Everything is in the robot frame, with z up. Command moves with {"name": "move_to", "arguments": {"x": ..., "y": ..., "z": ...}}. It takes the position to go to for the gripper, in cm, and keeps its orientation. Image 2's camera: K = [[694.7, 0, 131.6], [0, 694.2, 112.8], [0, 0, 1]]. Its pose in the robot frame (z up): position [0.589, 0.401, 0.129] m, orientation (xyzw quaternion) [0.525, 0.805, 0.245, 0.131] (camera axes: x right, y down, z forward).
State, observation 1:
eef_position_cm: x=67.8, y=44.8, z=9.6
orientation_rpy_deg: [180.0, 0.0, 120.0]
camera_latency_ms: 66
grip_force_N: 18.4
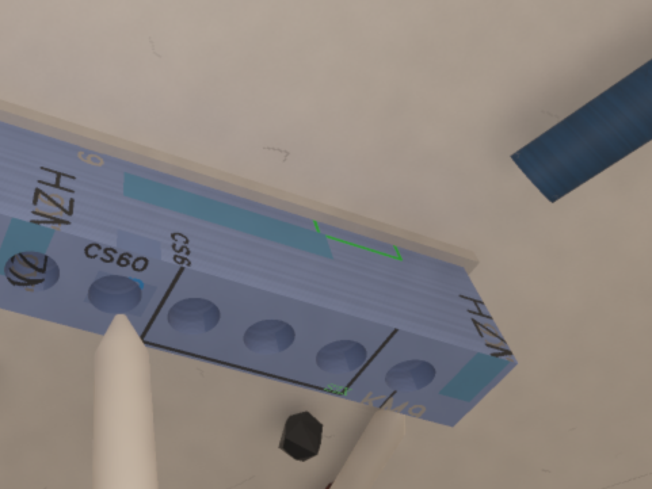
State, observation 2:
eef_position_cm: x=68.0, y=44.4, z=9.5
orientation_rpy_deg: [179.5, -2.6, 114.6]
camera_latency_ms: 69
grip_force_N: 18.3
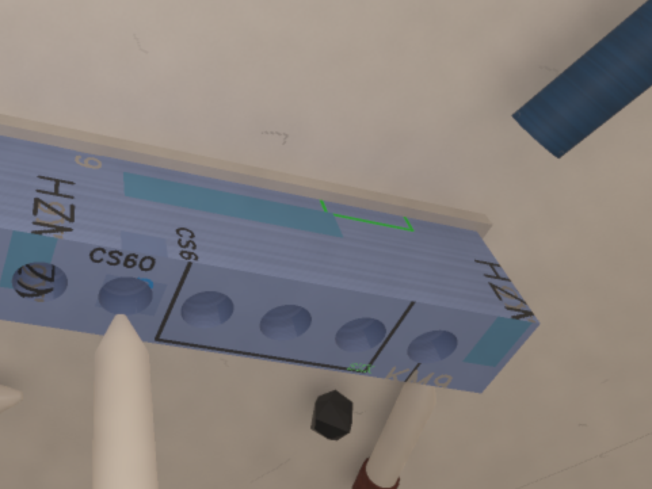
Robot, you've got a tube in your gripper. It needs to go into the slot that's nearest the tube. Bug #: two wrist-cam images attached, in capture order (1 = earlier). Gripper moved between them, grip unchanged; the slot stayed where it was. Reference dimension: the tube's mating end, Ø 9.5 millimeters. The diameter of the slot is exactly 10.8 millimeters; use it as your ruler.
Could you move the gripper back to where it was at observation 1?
{"name": "move_to", "arguments": {"x": 67.8, "y": 44.8, "z": 9.6}}
